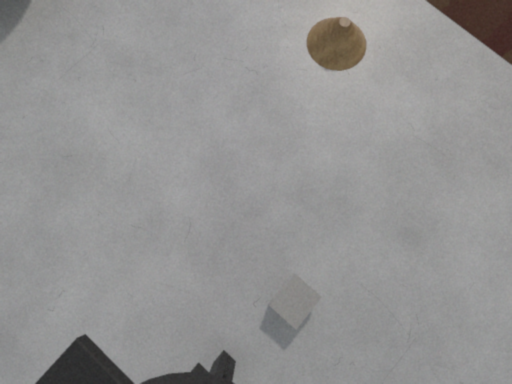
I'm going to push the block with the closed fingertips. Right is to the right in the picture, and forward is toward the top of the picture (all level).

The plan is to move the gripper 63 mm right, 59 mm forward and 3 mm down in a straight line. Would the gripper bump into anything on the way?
Yes
